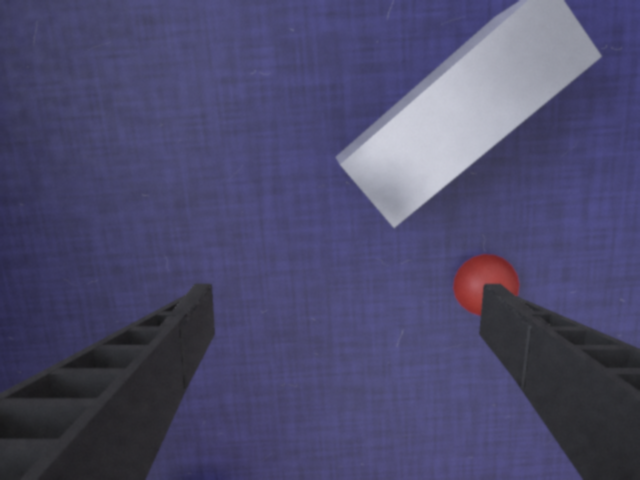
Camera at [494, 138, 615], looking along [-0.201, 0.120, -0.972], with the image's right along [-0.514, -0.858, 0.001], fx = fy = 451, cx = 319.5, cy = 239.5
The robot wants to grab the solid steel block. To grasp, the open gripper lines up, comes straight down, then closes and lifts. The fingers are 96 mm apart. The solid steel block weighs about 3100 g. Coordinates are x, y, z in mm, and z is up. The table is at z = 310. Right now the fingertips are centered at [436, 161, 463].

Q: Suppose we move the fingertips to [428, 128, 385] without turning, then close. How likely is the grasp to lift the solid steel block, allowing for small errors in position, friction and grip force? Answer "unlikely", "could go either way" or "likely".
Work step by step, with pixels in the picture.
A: Open fingertips: [309, 233] and [492, 233]
Their height above the table: 75 mm
Way in: clear.
Between the pads: nothing. They close 5 mm short of it.
Answer: unlikely

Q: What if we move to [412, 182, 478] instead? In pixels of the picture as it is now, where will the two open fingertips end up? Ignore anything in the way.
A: [191, 410] and [470, 410]

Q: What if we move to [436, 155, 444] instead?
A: [236, 284] and [477, 284]
